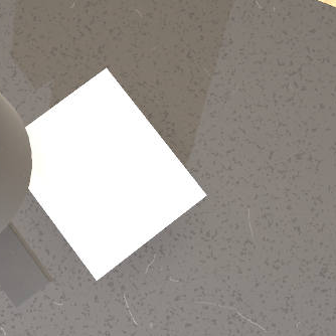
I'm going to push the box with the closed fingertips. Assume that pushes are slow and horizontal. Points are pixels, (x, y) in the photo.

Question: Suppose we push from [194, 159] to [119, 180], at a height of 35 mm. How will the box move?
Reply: It slides along with almost no turn.
